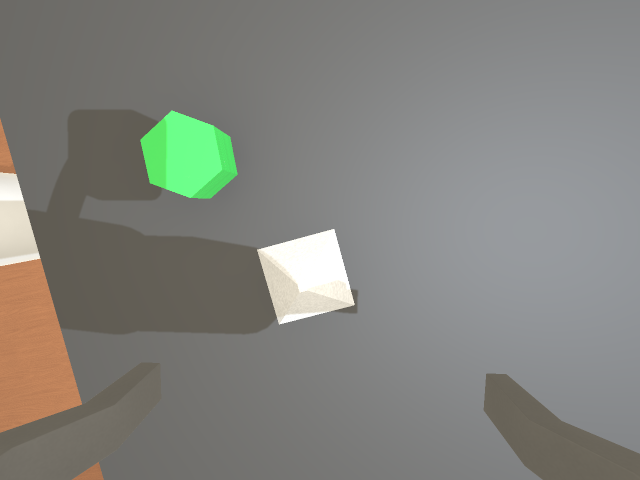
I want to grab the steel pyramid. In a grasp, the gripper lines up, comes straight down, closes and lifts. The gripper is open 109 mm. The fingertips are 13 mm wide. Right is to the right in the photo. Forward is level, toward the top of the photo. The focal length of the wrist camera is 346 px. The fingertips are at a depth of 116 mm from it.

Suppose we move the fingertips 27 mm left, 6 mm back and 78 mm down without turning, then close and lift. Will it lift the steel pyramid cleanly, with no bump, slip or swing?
No

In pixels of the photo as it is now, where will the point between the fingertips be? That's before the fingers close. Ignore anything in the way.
[277, 323]
